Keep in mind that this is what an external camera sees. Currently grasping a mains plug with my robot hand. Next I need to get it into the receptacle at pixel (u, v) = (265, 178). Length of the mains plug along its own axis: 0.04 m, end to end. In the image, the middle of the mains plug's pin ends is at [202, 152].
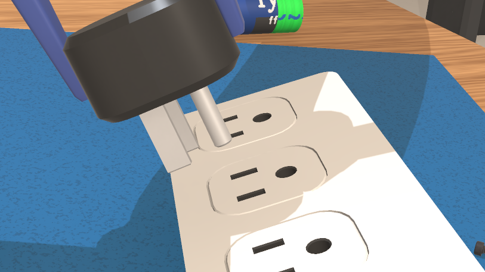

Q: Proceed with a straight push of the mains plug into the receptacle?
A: Not yet. Tilt the mains plug's tail end 8.1 degrees right and 11.4 degrees closer to the camera, pivoting on its tip. Turn it 10.5 degrees counterclockwise, as seen from its tail end. Shift the mains plug 0.014 m right and 0.010 m farther from the camera. Then push it straight in.
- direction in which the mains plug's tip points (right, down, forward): [0.40, 0.88, 0.25]
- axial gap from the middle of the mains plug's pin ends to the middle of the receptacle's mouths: 0.018 m
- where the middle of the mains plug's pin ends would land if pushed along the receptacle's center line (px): [222, 211]
